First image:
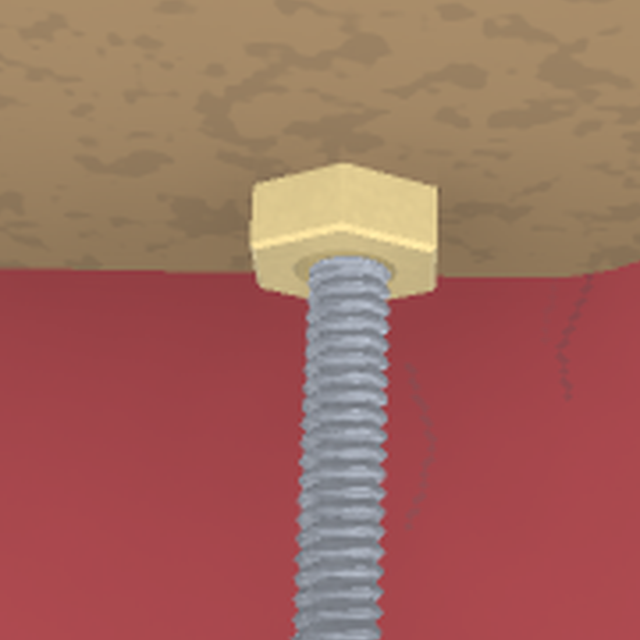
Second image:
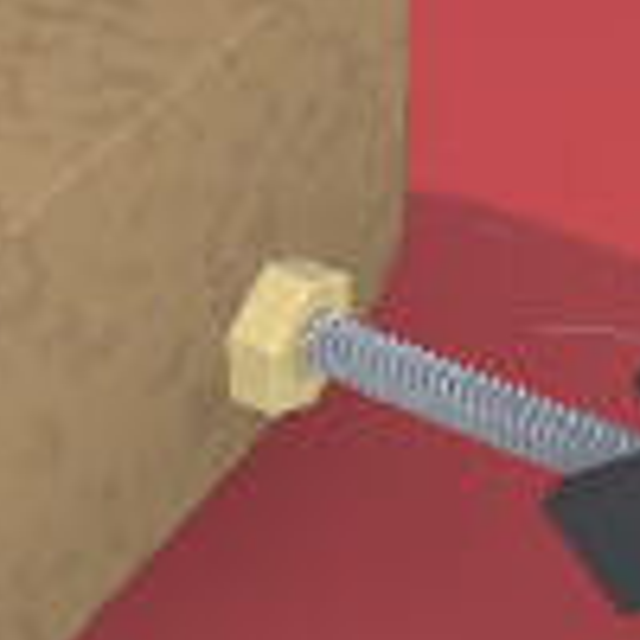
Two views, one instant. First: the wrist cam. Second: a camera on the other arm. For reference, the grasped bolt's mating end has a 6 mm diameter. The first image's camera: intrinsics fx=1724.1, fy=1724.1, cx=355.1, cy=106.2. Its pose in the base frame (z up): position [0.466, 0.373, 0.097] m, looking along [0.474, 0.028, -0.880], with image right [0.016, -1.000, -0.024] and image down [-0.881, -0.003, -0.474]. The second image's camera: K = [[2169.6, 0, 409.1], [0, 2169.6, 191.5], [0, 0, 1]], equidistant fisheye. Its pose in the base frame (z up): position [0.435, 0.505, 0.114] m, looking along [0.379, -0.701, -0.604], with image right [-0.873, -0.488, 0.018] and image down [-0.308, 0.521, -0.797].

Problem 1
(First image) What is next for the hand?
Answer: It's lined up and straight, so slide it straight in.
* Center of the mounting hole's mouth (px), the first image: (344, 271)
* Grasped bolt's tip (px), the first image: (349, 270)
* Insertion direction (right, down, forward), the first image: [0.03, -0.88, 0.47]
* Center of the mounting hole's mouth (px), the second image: (313, 345)
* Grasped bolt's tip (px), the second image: (316, 340)
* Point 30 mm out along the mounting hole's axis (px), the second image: (606, 462)
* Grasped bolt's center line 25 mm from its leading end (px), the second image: (558, 437)
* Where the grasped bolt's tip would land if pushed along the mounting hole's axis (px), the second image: (315, 339)
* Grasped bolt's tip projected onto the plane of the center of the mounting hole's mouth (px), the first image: (349, 268)
